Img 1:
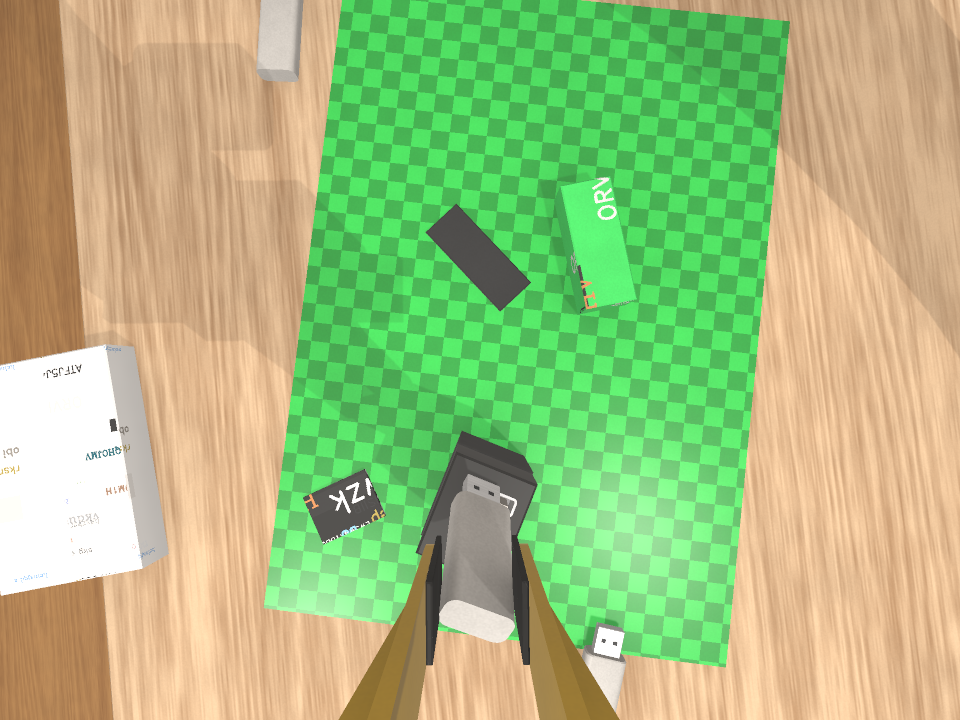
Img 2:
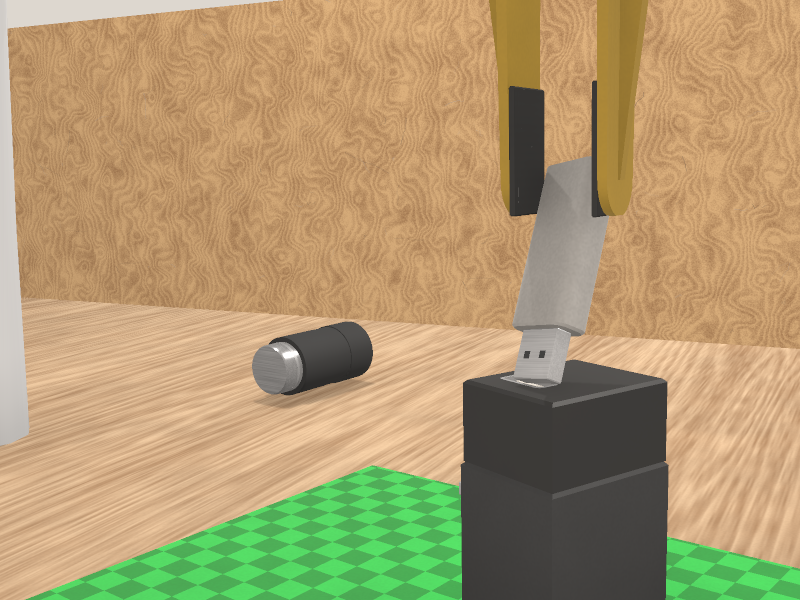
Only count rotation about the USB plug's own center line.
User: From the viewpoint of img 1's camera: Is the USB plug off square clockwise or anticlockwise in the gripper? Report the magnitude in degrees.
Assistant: Clockwise, 25.5°
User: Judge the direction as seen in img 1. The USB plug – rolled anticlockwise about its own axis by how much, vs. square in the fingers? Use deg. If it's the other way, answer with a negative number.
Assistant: -25.5
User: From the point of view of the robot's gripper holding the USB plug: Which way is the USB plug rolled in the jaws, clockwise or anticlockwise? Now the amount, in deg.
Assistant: Clockwise, 25.5°
